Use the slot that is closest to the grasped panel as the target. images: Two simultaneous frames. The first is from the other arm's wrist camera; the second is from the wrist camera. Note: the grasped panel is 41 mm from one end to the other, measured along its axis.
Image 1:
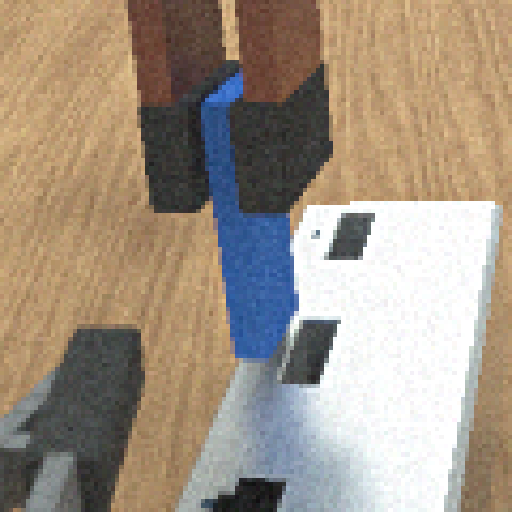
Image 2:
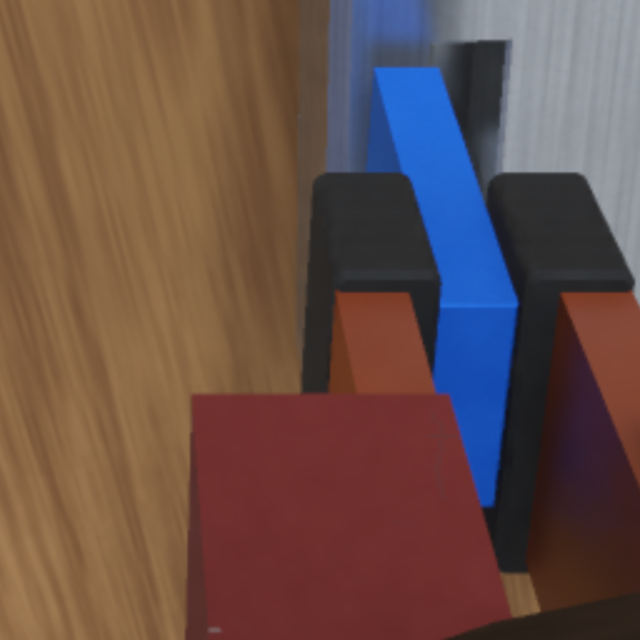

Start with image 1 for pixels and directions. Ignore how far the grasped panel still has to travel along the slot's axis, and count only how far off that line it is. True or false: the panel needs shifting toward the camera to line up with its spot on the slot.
True

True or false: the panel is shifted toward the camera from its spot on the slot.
False

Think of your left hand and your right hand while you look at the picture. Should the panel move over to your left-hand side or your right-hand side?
It should move over to the right-hand side.

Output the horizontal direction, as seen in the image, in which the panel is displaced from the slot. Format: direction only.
left

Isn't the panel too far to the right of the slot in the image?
No

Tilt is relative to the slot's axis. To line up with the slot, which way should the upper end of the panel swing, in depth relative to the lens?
Toward the lens

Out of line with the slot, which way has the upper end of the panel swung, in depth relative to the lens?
Away from the lens

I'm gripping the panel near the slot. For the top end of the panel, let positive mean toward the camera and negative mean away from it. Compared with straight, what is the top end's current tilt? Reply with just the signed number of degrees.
-5.2

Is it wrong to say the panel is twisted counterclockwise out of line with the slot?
Yes

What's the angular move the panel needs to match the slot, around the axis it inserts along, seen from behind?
2.7 degrees counterclockwise

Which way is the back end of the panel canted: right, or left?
It's canted right.

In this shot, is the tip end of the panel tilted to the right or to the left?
It's tilted to the left.
